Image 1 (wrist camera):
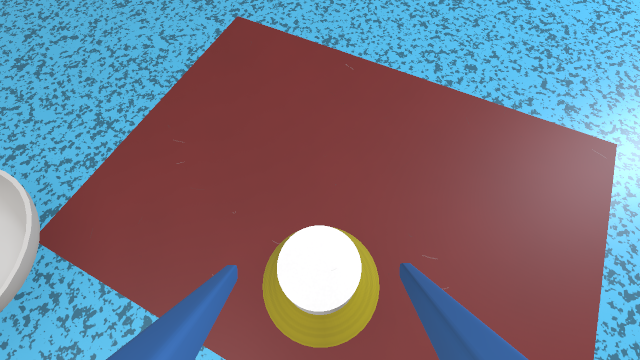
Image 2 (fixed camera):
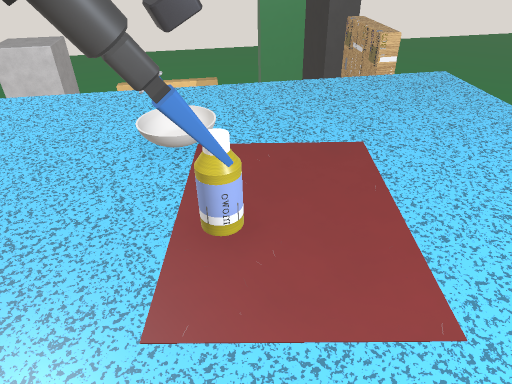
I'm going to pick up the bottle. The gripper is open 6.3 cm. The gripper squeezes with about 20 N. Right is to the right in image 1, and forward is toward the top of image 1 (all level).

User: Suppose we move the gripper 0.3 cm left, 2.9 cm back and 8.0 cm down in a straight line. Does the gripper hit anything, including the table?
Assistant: No.
